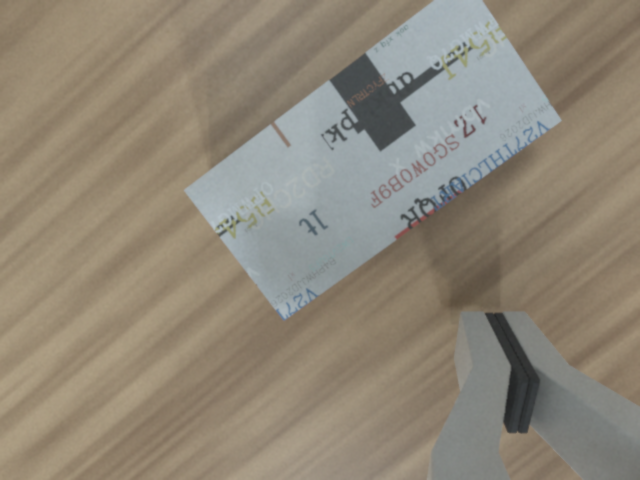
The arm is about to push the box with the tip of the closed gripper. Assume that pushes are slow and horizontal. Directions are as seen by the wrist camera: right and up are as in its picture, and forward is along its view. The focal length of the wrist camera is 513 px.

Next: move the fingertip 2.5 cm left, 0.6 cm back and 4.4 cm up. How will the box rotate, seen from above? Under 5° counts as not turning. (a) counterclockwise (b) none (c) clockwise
a

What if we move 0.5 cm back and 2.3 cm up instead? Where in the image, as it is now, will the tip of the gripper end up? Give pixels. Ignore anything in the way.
(496, 232)

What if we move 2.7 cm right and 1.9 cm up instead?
(611, 249)
